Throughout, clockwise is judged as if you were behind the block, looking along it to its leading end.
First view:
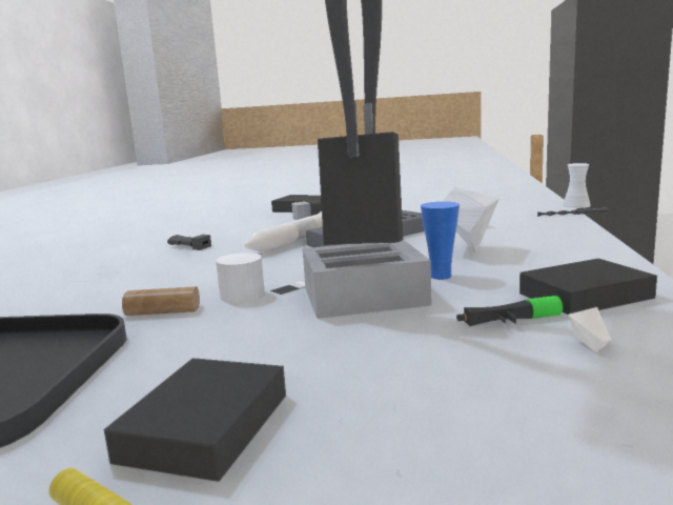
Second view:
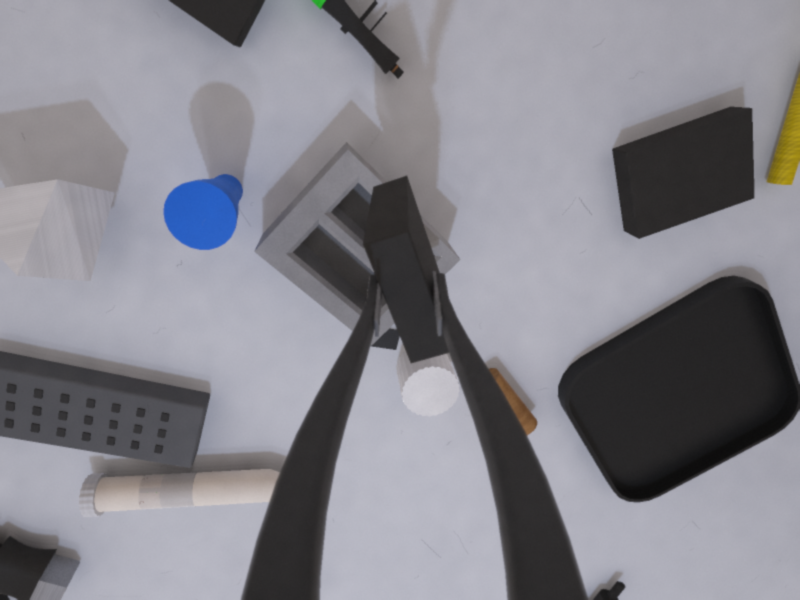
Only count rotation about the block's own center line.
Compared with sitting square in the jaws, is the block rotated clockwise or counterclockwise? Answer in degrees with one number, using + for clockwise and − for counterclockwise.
-18
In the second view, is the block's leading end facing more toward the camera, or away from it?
away
